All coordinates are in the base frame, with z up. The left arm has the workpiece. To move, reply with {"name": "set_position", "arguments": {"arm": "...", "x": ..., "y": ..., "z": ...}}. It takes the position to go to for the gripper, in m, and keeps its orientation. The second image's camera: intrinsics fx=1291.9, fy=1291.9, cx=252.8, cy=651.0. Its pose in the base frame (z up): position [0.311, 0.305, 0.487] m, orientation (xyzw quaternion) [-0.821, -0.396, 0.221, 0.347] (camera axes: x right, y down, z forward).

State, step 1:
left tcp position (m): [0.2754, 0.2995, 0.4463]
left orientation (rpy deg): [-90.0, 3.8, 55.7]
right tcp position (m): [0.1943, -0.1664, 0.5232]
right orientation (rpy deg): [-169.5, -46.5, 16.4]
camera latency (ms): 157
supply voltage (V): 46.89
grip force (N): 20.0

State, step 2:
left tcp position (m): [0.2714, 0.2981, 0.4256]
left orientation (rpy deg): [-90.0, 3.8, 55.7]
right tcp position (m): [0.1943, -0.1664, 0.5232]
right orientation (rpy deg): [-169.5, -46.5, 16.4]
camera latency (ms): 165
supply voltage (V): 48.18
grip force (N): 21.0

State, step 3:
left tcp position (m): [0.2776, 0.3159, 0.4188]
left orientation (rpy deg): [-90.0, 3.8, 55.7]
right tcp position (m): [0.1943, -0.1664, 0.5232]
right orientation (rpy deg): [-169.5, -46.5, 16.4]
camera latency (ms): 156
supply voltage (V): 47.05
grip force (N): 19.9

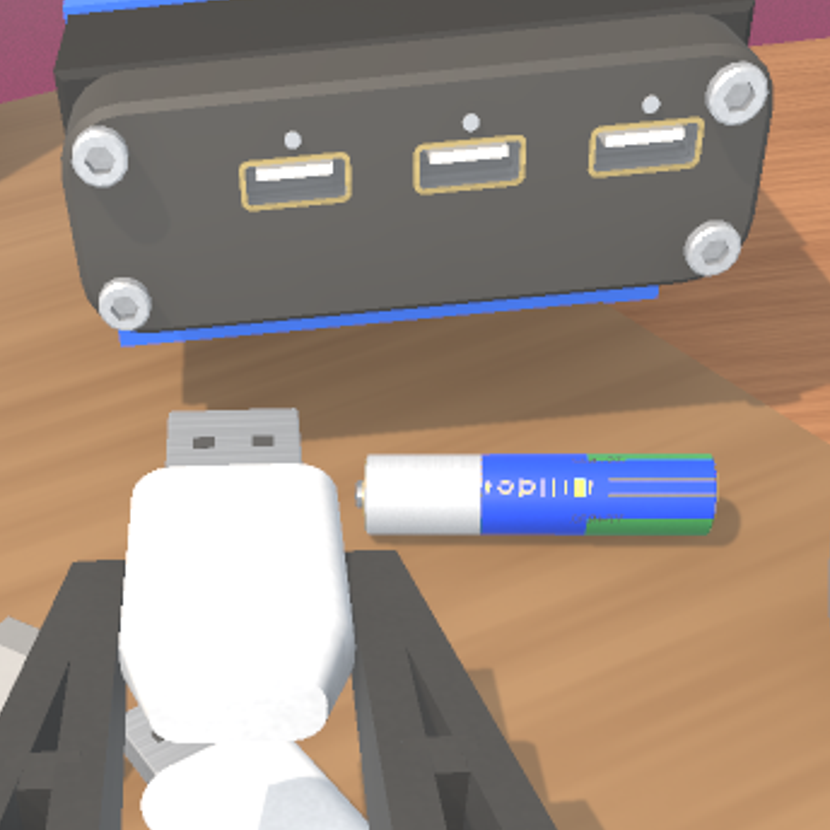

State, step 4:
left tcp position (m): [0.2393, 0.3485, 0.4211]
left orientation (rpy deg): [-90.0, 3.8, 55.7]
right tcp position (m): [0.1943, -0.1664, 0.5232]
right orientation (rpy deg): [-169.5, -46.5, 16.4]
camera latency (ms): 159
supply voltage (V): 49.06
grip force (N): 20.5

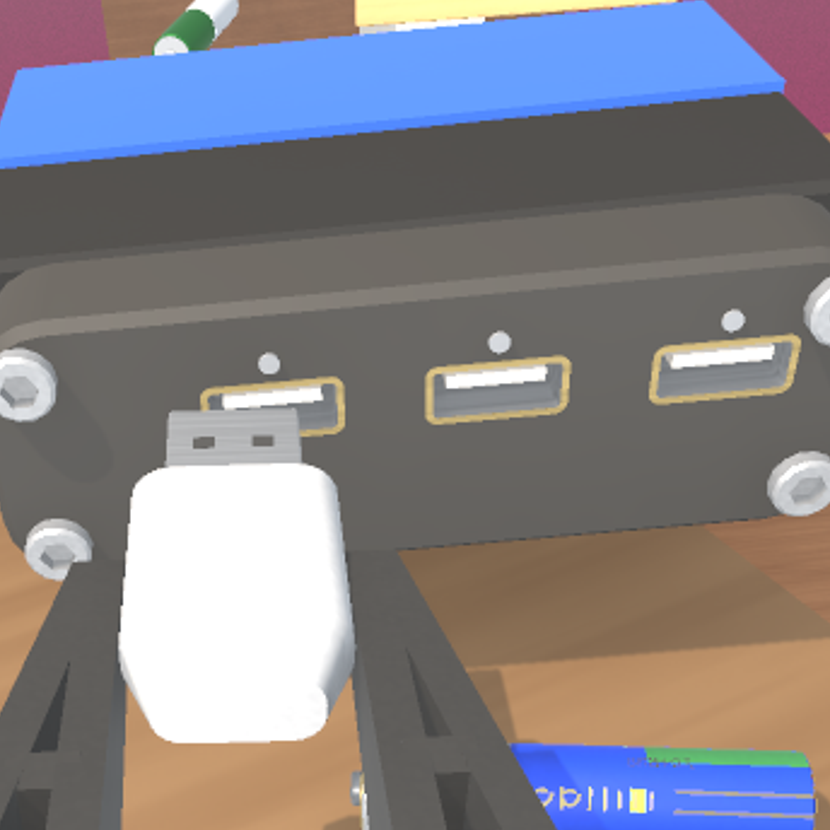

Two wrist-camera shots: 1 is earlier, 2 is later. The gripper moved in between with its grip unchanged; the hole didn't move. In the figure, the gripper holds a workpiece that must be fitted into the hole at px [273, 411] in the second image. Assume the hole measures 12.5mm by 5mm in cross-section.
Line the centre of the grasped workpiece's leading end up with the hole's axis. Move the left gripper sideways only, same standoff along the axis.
{"name": "set_position", "arguments": {"arm": "left", "x": 0.2415, "y": 0.3516, "z": 0.4196}}
